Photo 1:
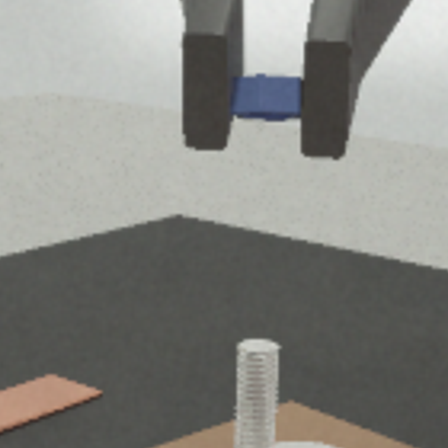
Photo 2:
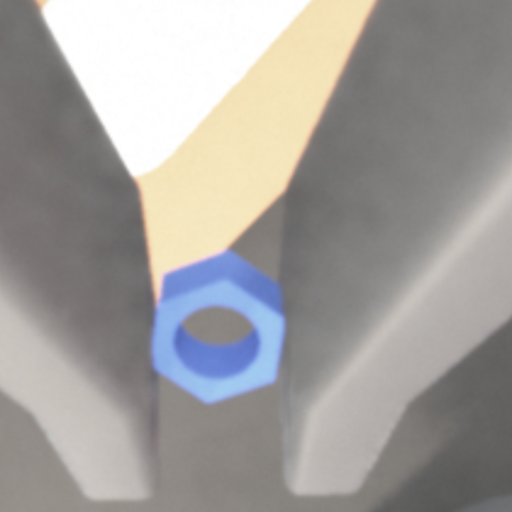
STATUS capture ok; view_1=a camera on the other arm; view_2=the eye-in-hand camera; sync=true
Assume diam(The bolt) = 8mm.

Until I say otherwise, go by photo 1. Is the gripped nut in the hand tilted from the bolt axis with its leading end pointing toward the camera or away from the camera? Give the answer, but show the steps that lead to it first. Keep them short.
If it were straight, the gripped nut would be seen about 82° from end-on
It's seen about 97° from end-on
Its tail end leans 97 - 82 = 15° away from the camera, so its leading end points toward the camera
Final answer: Toward

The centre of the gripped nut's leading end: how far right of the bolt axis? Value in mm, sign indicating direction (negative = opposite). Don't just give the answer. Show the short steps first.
Leading end at [267, 116], bolt at [258, 345]
Gap along the axis ≈ 43.9 mm
Pushed straight on, it lands at [258, 346]
Its miss has a component of 0.5 px left
Scale that way ≈ 5.29 px/mm
Offset = 0.5 / 5.29 = 0.1 mm
Final answer: -0.1

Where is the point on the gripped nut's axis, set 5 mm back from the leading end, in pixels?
[268, 89]

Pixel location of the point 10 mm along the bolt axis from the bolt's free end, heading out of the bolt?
[260, 294]

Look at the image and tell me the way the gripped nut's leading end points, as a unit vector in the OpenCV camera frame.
[-0.04, 0.99, -0.11]

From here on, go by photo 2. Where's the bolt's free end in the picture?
[216, 63]

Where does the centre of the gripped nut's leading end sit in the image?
[218, 309]

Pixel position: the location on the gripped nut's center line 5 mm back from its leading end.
[217, 333]

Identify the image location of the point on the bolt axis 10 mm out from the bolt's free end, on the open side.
[216, 111]

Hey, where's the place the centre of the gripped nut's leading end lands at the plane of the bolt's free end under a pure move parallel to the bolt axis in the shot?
[216, 69]
